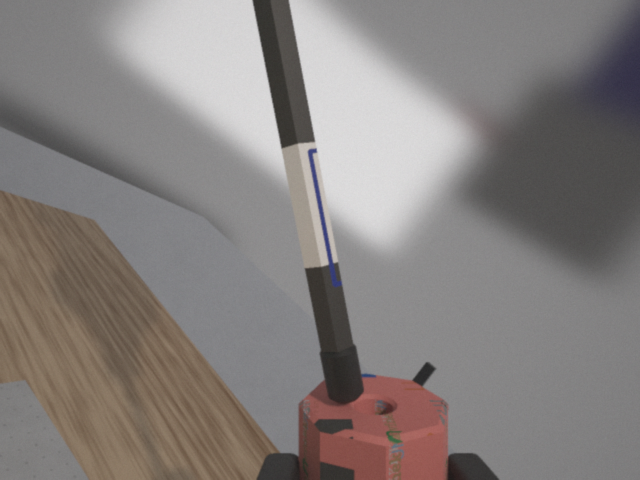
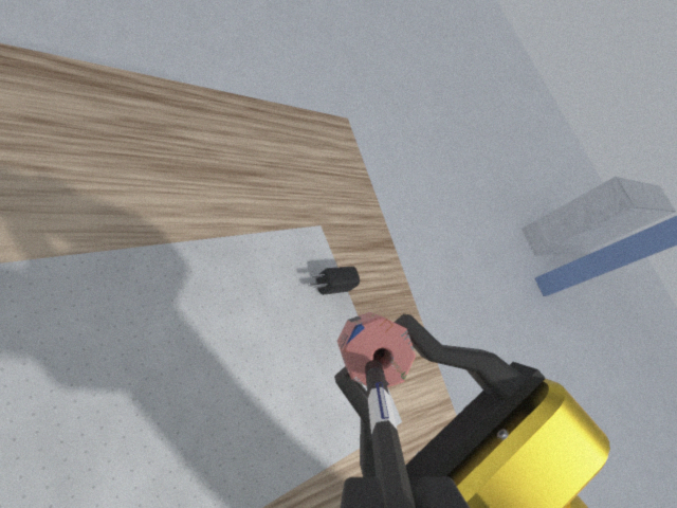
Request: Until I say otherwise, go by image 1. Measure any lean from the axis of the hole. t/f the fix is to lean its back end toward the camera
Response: false
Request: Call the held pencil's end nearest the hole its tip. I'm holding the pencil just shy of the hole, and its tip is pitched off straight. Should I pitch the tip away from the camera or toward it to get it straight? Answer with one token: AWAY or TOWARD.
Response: TOWARD
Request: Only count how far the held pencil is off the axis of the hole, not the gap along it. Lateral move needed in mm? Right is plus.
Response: 5 mm
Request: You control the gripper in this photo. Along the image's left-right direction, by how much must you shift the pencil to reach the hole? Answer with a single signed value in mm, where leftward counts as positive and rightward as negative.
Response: -5 mm
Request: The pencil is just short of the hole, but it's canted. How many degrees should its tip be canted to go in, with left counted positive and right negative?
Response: +10°
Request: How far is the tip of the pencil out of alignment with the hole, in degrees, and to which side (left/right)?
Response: 10 degrees, right
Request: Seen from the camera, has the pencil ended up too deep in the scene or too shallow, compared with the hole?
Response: Too shallow
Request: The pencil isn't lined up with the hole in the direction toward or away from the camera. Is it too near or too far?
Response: Too near
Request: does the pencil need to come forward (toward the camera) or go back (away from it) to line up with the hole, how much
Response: back, 1 mm
